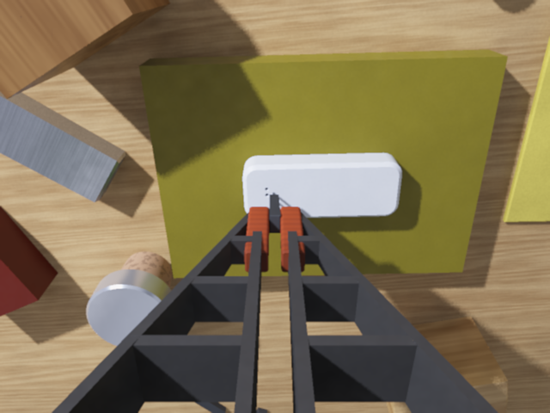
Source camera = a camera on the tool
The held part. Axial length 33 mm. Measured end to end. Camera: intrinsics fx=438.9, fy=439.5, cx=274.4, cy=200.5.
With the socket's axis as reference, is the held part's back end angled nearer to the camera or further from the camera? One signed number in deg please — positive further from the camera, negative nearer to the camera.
-11

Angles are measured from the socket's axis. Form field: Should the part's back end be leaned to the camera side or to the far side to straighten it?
The back end should be leaned 11° to the far side.

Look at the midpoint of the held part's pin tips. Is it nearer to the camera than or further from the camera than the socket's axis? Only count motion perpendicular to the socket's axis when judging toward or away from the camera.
Further

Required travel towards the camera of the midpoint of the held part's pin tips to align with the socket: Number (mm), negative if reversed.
1.6

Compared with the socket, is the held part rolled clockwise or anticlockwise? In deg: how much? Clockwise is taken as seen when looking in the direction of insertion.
Can't tell exactly from this view: somewhere between 17° clockwise and 12° anticlockwise. I'd look again from closer, or from another side.

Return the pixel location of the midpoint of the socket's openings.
(266, 192)

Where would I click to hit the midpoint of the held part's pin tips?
(273, 196)

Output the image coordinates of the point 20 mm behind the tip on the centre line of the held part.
(274, 212)

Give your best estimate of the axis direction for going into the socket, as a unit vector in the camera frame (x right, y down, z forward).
[0.00, -0.46, 0.89]

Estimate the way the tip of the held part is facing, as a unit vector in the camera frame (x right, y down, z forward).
[-0.02, -0.28, 0.96]

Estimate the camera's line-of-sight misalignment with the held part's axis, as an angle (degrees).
16

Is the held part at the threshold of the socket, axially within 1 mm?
Yes

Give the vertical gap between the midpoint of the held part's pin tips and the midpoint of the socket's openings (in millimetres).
0.5
